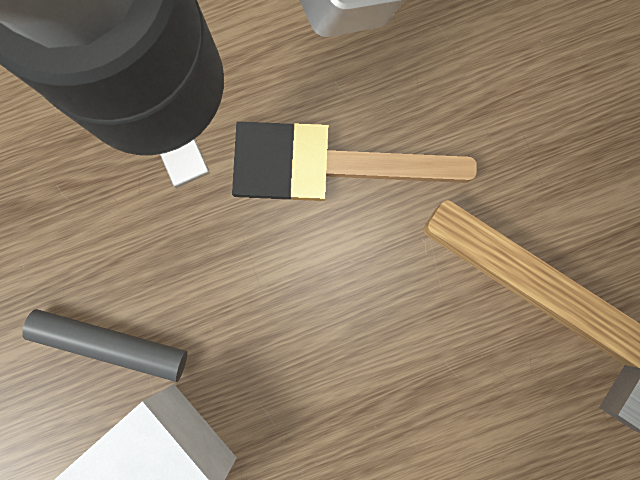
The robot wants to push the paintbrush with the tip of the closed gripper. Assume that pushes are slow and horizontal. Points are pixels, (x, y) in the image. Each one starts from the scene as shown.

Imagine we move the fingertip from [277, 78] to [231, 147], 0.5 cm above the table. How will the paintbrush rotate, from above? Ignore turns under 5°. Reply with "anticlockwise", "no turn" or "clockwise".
anticlockwise

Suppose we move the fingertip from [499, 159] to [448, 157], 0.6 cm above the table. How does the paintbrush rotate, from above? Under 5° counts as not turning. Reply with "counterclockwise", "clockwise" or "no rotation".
no rotation

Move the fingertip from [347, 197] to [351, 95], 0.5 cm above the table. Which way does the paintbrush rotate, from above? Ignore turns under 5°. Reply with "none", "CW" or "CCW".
CCW

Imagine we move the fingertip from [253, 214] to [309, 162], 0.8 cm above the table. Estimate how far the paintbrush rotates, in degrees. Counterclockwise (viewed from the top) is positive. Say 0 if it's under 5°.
-17

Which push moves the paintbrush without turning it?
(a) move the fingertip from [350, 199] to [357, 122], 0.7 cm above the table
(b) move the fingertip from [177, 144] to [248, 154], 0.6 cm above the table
(b)
